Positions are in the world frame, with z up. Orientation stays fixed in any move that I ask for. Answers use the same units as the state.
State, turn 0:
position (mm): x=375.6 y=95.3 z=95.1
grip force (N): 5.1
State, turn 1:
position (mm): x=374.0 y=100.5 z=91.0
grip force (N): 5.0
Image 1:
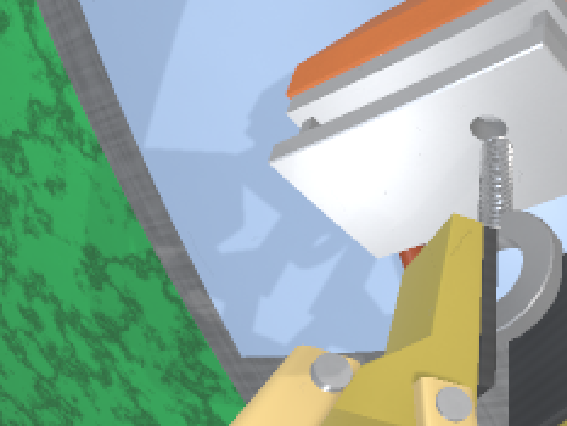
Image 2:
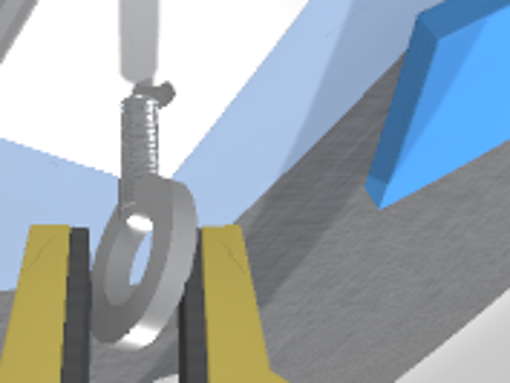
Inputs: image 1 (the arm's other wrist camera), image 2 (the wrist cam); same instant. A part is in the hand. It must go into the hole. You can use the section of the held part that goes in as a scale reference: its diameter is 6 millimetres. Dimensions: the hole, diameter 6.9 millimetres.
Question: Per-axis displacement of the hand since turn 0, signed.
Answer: x=-1.6 y=5.2 z=-4.1

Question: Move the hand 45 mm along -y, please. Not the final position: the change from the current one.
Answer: x=0.0 y=-45.0 z=0.0
